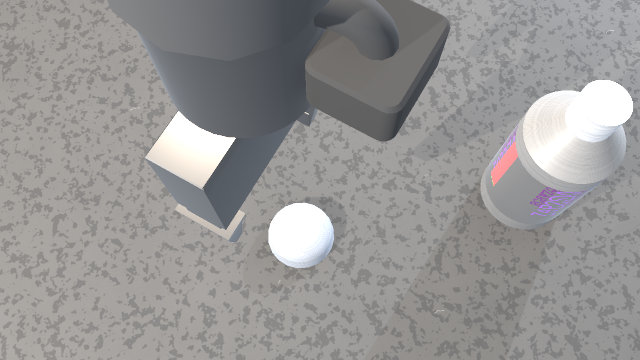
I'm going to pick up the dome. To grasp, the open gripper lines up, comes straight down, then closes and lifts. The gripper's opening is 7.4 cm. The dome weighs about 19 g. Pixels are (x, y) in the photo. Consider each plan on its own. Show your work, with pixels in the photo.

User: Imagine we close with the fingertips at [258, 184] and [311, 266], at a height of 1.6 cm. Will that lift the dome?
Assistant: Way in: clear.
The fingers overlap it by 0.9 cm from their tips.
They meet a corner or a slope.
That's too steep for friction to hold.
Answer: No

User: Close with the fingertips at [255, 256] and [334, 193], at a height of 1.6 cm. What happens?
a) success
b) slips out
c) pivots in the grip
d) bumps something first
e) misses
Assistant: Way in: clear.
The fingers overlap it by 0.9 cm from their tips.
They meet a corner or a slope.
That's too steep for friction to hold.
Answer: b
